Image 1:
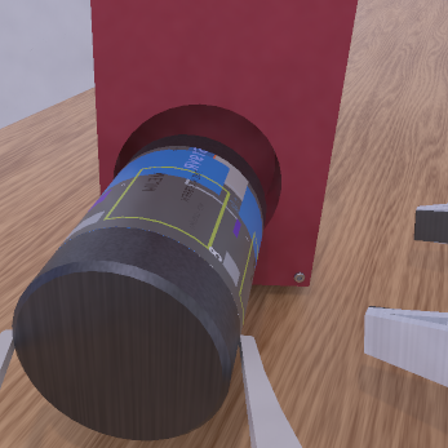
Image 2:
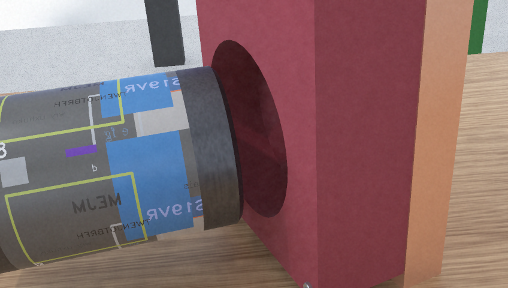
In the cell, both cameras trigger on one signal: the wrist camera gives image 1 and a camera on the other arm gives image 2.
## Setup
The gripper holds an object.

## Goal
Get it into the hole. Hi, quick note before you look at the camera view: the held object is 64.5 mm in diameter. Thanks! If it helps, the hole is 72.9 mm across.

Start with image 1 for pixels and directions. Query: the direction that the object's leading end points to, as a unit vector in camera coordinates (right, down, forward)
[0.24, -0.51, 0.83]
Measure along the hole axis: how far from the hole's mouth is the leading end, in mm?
7.6 mm
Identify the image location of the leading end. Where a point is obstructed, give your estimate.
(190, 206)
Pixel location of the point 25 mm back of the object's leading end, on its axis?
(177, 233)
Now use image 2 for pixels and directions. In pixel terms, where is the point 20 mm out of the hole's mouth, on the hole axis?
(197, 142)
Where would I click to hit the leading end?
(225, 144)
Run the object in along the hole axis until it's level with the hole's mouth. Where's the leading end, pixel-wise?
(242, 139)
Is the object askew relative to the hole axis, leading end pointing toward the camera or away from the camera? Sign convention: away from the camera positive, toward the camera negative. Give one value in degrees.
-10
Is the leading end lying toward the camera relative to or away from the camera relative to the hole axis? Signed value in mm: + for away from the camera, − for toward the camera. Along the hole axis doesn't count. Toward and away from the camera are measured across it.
4.4
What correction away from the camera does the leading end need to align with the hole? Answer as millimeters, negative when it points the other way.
-4.4
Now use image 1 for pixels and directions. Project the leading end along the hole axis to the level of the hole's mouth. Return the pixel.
(190, 198)
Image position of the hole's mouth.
(196, 188)
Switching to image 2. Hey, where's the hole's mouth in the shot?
(243, 130)
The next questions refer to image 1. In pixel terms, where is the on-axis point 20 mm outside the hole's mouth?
(196, 208)
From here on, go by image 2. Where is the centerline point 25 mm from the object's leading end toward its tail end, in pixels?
(164, 155)
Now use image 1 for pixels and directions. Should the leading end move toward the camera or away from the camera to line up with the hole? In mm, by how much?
5.1 mm toward
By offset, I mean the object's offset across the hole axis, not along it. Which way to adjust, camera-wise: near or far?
Near.
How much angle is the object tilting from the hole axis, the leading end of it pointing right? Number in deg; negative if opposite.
11
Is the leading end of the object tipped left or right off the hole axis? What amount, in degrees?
11° right
